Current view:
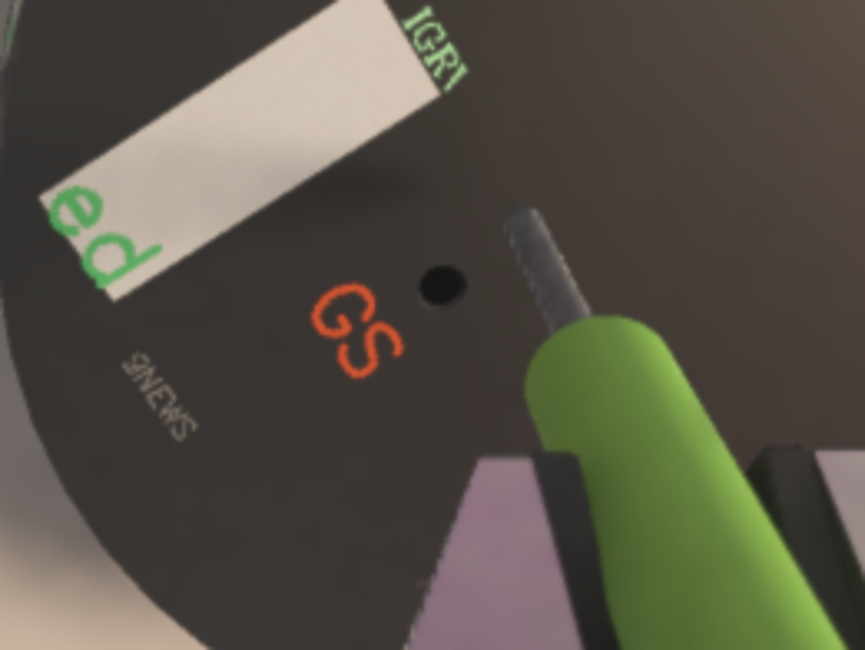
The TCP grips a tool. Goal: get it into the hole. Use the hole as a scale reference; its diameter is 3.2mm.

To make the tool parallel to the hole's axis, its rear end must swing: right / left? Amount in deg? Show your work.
Leading end at (513, 206)
50 mm back along its center line: (698, 586)
If it were straight, that would be at (814, 580)
The difference has a component of 112.6 px left
At about 22.24 px/mm, that's 112.6 / 22.24 = 5.1 mm
Its rear end leans asin(5.1 / 50) = 6° that way, so its leading end points right
So: right, 6°
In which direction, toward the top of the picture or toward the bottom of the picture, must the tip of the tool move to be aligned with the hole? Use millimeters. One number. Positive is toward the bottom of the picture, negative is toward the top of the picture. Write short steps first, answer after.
Leading end at (513, 206), hole at (441, 288)
Gap along the axis ≈ 4.7 mm
Pushed straight in, it lands at (497, 185)
Its miss has a component of 103.4 px toward the top of the picture
Scale that way ≈ 12.68 px/mm
Offset = 103.4 / 12.68 = 8.2 mm
So: 8.2
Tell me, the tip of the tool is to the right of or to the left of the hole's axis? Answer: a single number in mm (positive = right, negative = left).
3.4
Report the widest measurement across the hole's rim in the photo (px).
43 px
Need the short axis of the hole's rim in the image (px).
37 px
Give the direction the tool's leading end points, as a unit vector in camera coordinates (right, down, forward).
[0.08, -0.42, 0.91]
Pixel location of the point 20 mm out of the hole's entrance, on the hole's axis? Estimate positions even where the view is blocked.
(511, 404)
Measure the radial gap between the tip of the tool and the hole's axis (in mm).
8.8 mm
